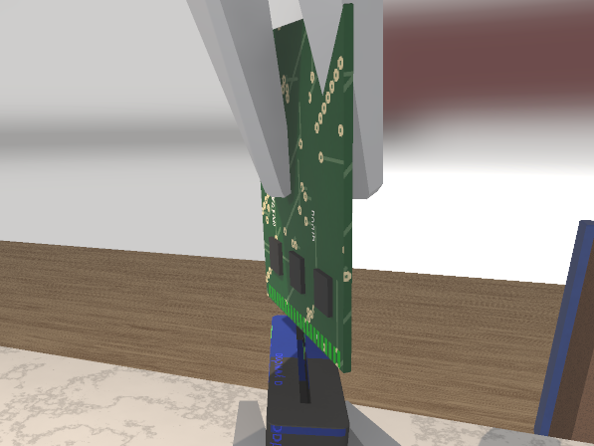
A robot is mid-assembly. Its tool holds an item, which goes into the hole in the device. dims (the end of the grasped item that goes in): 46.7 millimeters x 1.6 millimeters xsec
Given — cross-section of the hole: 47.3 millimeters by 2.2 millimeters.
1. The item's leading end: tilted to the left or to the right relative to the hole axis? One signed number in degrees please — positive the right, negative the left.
4
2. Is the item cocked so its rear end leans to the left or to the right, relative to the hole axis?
left
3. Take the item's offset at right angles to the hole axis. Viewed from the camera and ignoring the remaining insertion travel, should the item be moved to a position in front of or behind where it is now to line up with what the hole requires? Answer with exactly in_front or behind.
behind
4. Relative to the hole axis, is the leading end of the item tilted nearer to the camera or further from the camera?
further
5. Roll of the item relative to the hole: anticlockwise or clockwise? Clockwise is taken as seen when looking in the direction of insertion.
anticlockwise
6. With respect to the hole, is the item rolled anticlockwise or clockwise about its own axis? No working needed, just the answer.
anticlockwise
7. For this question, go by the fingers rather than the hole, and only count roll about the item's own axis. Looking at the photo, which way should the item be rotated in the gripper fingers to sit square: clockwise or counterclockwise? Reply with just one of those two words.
counterclockwise
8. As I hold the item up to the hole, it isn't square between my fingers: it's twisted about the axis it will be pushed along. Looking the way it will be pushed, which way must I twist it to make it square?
Counterclockwise
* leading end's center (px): (302, 327)
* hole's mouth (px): (302, 354)
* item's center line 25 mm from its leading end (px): (298, 218)
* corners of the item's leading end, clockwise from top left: (267, 296), (273, 295), (350, 371), (342, 373)
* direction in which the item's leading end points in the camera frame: [0.10, 0.91, 0.41]
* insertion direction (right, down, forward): [0.01, 0.93, 0.38]
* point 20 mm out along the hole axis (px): (306, 273)
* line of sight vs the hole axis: 66°
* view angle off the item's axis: 66°
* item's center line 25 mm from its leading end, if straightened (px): (307, 217)
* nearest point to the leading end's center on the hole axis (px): (303, 322)
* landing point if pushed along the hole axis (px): (300, 360)
